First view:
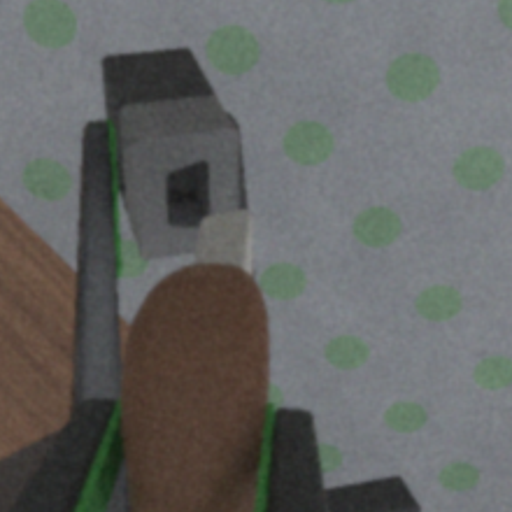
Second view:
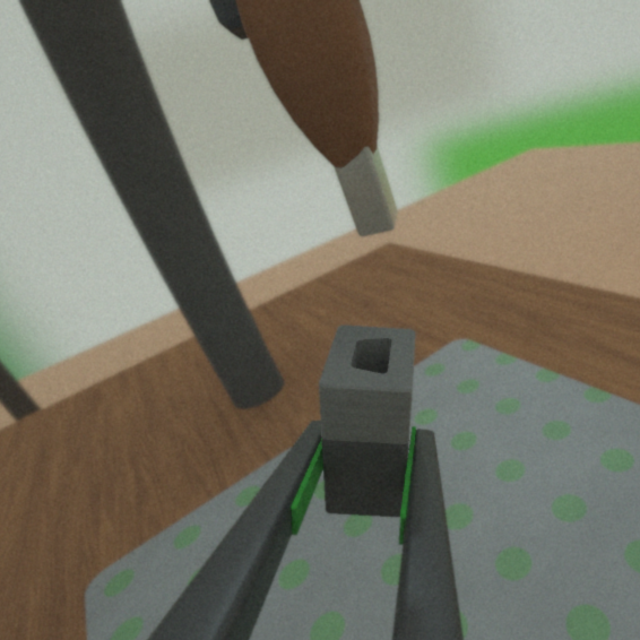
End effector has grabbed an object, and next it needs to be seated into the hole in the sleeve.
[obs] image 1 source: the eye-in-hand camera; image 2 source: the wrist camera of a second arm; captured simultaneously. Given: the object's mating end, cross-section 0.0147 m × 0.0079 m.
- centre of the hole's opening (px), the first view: [188, 197]
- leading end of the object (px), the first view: [227, 246]
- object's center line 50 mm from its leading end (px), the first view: [184, 490]
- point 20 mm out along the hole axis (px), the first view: [214, 258]
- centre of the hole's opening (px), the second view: [371, 354]
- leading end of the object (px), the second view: [379, 225]
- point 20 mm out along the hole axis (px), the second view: [373, 270]
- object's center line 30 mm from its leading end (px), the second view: [325, 65]
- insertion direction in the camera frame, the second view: [-0.07, 0.86, 0.50]
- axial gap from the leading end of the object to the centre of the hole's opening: 0.027 m
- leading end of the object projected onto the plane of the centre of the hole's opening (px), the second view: [376, 337]
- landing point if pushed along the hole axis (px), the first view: [189, 162]
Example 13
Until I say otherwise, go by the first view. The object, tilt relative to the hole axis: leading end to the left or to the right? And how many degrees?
right, 19°
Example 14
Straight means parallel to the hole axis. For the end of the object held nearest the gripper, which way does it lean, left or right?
left
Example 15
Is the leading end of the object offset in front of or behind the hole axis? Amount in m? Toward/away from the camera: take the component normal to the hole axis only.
in front, 0.007 m
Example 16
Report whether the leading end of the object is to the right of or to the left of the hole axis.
right
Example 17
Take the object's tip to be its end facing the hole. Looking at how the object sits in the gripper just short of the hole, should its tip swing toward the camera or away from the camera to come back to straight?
Its tip should swing 8° toward the camera.
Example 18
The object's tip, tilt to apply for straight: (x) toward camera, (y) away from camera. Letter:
x
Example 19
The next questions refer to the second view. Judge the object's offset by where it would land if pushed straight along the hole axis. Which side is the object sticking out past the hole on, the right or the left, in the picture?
right
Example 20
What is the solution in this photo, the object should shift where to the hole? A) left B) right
A
